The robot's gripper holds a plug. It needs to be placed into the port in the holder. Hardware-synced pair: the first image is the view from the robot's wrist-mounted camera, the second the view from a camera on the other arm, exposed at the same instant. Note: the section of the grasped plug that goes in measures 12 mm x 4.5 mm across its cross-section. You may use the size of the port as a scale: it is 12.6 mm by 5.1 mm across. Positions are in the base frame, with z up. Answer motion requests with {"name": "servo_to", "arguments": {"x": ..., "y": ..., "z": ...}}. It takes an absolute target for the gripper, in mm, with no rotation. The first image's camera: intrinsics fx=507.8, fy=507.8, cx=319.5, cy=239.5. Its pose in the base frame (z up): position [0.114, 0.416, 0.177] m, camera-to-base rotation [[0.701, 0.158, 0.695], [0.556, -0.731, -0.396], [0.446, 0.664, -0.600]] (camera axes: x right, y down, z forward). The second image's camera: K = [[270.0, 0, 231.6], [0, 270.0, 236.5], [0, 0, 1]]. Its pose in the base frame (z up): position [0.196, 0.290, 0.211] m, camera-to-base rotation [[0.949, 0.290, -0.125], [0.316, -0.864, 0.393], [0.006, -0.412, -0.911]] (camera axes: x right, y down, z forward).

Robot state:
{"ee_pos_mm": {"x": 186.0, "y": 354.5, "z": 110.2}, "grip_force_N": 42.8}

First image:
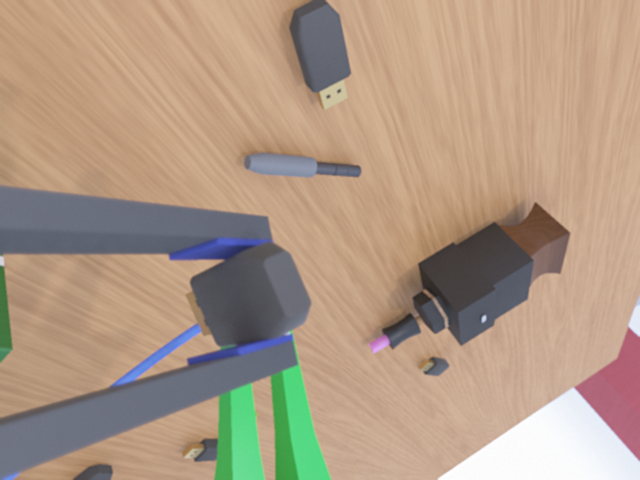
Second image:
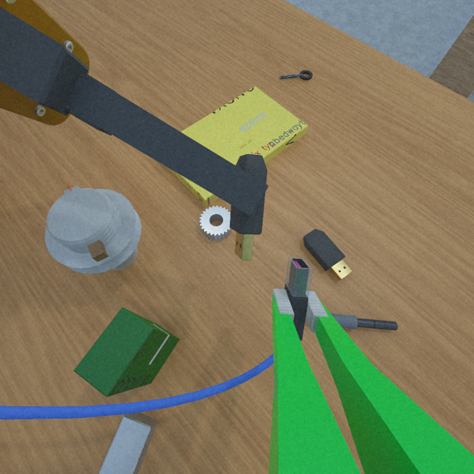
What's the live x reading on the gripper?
186.0 mm
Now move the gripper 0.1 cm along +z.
{"name": "servo_to", "arguments": {"x": 186.0, "y": 354.5, "z": 111.2}}
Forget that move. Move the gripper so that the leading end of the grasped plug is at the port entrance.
{"name": "servo_to", "arguments": {"x": 211.6, "y": 360.1, "z": 109.8}}
